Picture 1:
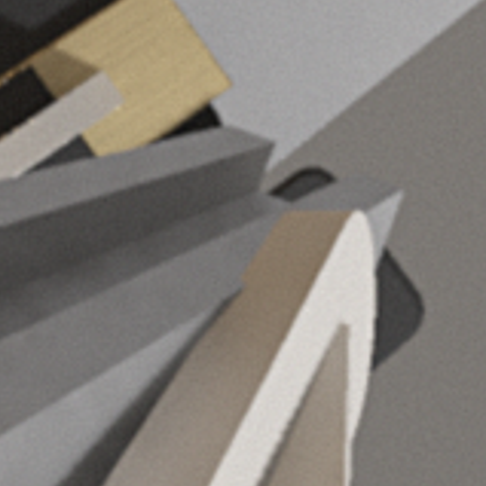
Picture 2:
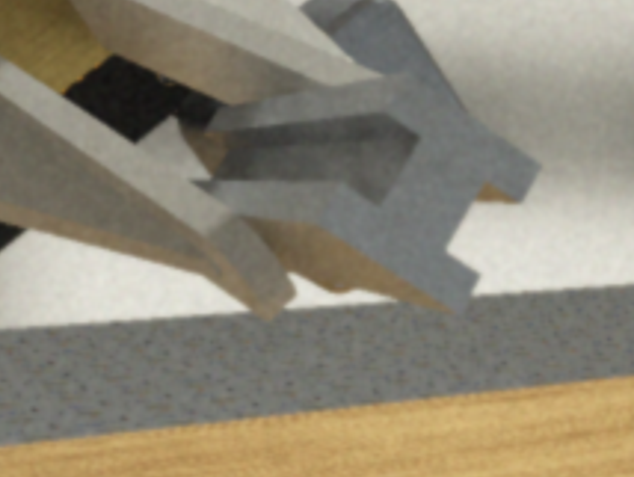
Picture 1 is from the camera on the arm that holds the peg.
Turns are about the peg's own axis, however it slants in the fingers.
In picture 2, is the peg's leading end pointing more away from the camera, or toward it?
Toward
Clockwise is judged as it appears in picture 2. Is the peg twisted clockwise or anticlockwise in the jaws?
Anticlockwise
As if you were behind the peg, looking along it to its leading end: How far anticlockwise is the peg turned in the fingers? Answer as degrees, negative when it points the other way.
-19
